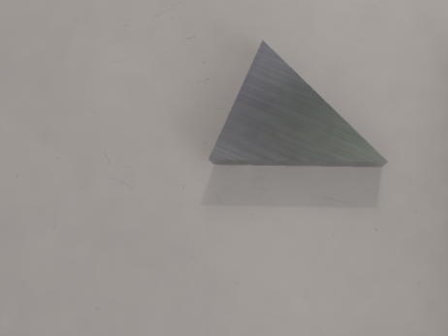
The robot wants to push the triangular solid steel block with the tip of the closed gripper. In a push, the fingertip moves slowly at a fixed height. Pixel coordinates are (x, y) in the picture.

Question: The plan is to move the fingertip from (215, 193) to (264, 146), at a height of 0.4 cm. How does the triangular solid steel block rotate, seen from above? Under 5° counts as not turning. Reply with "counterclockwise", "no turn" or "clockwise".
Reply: clockwise
